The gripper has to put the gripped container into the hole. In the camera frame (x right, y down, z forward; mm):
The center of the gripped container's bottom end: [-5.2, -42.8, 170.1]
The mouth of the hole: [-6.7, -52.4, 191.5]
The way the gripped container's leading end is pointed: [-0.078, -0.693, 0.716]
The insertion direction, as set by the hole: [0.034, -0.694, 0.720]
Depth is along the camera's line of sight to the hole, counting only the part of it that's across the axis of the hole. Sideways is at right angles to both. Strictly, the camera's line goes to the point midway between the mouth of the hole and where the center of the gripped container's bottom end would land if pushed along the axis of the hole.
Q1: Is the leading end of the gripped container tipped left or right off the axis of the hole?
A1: Left
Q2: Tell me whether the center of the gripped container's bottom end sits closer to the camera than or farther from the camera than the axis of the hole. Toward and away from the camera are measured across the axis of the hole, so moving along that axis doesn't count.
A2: Closer
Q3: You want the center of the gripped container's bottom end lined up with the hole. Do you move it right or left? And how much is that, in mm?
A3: Left, 1.2 mm
